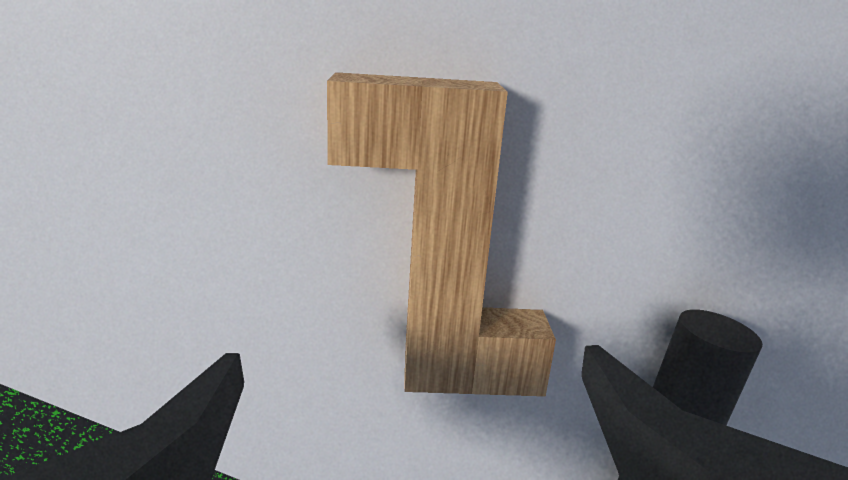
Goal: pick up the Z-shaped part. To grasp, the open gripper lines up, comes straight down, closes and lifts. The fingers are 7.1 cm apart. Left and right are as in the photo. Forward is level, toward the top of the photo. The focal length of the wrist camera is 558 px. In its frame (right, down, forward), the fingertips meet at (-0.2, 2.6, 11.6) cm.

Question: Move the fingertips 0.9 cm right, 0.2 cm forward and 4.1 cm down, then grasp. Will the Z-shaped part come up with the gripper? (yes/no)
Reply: yes

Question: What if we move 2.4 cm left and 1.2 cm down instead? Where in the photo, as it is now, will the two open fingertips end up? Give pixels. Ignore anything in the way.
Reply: (148, 337) and (462, 331)

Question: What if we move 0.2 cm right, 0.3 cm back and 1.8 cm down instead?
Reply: (274, 330) and (569, 324)

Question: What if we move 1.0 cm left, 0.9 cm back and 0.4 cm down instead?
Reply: (204, 391) and (527, 384)
